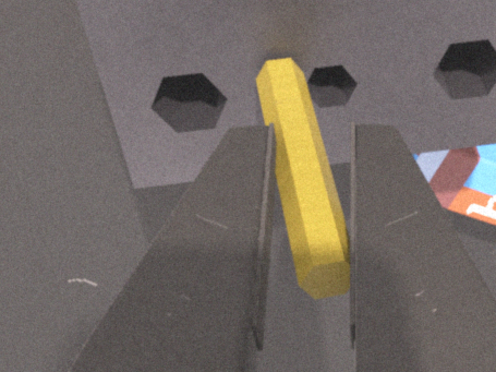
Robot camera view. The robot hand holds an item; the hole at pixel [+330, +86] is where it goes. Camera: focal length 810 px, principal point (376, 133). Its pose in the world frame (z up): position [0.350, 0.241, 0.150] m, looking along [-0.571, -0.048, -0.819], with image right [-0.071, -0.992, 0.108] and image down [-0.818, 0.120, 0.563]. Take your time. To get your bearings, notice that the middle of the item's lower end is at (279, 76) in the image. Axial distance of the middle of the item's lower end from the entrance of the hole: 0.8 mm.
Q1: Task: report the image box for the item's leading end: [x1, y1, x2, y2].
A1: [257, 58, 302, 93]

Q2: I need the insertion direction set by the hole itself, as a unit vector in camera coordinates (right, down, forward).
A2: [-0.11, -0.56, 0.82]

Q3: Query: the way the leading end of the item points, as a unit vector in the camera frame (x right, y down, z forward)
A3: [-0.23, -0.66, 0.72]

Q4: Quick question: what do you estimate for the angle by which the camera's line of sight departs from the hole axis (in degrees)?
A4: 31°

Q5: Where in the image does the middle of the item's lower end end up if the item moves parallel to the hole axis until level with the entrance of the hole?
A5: (279, 73)

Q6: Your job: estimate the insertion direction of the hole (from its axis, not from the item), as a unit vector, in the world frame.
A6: [0.00, 0.00, -1.00]

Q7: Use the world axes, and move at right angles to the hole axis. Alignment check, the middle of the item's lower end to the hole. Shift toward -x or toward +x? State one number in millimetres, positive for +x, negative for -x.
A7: -3.5

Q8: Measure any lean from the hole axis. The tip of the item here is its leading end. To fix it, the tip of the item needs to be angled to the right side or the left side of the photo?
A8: It needs to be angled to the right side.

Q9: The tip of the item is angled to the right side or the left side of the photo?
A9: It is angled to the left side.

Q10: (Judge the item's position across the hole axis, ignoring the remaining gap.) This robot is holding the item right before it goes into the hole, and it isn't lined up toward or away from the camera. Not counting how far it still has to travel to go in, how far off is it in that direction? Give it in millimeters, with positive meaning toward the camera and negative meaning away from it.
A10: +3.0 mm

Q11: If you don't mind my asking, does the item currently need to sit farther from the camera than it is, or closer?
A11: farther

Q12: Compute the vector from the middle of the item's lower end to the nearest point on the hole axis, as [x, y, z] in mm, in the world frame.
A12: [-3.5, -7.7, 0.0]

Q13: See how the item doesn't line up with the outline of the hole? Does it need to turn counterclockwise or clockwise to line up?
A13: counterclockwise

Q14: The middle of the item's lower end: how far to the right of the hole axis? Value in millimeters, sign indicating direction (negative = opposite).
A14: -7.9

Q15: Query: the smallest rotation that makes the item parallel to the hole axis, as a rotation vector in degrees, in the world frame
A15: [-7, 8, 0]

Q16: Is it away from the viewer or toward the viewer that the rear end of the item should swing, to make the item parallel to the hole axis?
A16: Toward

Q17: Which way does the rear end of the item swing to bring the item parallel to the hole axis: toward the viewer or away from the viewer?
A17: Toward
